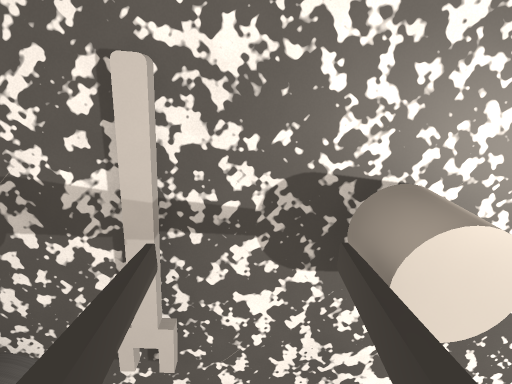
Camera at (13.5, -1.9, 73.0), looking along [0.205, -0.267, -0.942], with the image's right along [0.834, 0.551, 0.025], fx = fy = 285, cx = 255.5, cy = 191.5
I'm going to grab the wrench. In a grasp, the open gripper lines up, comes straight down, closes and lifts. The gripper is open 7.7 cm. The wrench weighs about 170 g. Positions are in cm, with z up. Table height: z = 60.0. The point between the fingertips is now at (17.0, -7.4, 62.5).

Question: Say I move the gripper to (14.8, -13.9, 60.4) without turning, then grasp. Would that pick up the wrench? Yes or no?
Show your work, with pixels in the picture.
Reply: Open fingertips: (75, 303) and (219, 301)
Their height above the table: 0.4 cm
Way in: clear.
The fingers overlap it by 0.4 cm from their tips.
Width at the pads: 1.4 cm
Once gripped, the pads press on it head-on.
Weight: about 170 g
Center of mass: (143, 254), 3.0 cm horizontally from the middle of where it's gripped
The pads can hold that.
Answer: Yes

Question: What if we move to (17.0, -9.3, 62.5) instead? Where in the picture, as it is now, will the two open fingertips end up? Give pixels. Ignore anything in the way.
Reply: (136, 288) and (311, 286)
